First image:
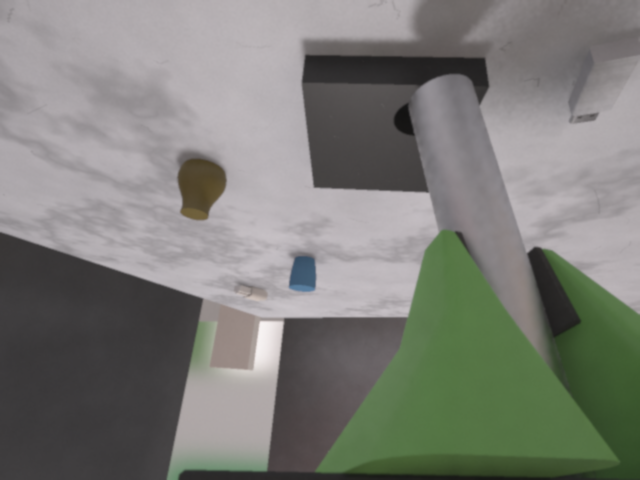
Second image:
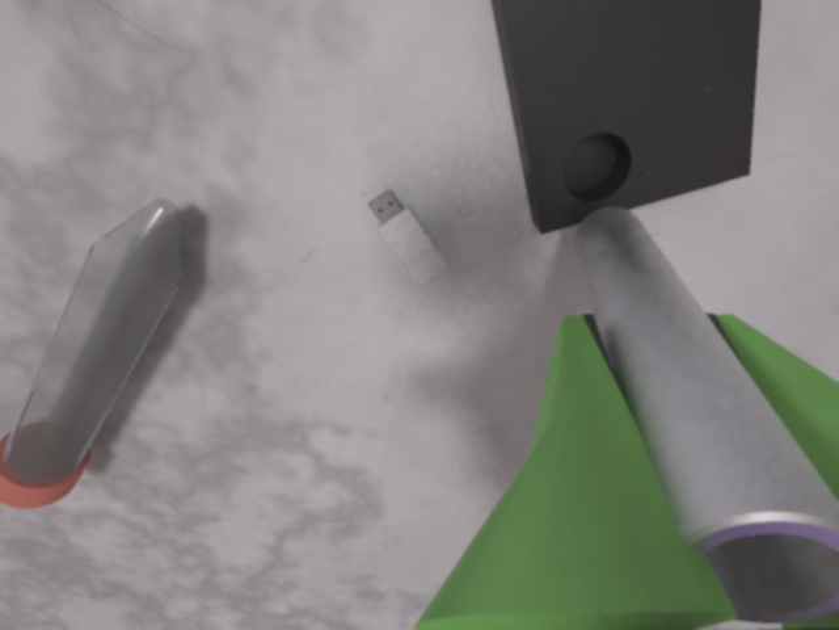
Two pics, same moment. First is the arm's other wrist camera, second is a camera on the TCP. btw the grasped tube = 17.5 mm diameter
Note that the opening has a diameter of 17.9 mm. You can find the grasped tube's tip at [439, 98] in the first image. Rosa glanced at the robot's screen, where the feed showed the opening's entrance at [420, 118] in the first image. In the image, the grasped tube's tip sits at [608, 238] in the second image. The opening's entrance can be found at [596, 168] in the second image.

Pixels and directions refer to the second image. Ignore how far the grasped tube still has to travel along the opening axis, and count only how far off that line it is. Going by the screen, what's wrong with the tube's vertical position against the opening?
It's low

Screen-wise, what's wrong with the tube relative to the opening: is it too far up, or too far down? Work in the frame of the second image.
It's too far down on the screen.

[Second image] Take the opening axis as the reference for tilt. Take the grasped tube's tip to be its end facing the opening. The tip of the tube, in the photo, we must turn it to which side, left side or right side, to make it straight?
left

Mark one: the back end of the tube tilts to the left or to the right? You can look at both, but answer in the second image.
left

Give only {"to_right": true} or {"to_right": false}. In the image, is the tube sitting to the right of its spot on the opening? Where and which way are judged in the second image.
{"to_right": true}

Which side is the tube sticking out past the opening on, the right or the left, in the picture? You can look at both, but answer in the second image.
right

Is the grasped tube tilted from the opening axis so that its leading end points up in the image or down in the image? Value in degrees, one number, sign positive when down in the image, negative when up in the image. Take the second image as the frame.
1
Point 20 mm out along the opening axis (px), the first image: [422, 168]
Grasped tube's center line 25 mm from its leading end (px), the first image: [461, 176]
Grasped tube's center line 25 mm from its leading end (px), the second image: [627, 279]
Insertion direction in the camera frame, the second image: [-0.02, -0.52, 0.86]
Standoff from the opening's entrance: 0.008 m
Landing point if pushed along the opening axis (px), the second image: [598, 228]
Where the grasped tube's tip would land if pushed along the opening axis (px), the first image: [438, 77]
